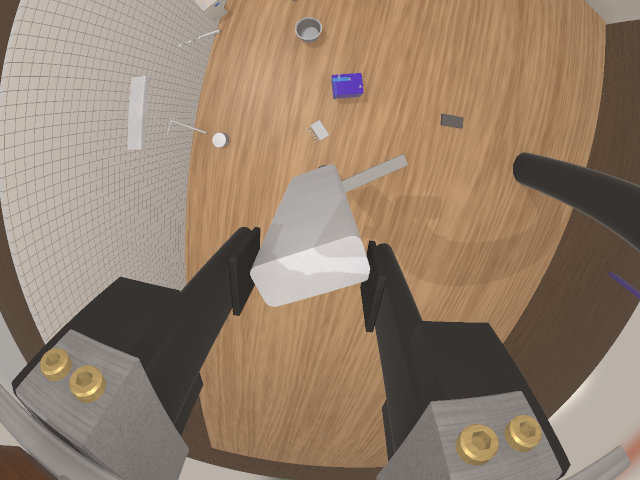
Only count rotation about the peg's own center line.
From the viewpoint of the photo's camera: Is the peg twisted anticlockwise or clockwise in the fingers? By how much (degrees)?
anticlockwise, 25°
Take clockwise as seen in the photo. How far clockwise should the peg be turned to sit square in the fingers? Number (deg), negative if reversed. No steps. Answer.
25
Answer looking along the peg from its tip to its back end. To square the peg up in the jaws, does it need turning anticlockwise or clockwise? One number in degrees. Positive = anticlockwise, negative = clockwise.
25
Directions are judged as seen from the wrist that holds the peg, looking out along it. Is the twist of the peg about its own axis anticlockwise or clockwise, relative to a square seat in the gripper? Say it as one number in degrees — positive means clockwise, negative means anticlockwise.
-25
